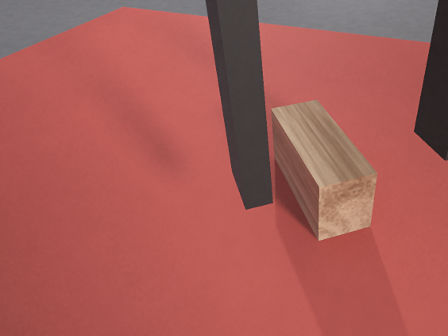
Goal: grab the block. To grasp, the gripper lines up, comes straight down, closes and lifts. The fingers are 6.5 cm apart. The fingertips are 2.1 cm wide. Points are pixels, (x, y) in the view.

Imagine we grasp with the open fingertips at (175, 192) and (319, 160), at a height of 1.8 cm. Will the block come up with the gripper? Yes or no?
No
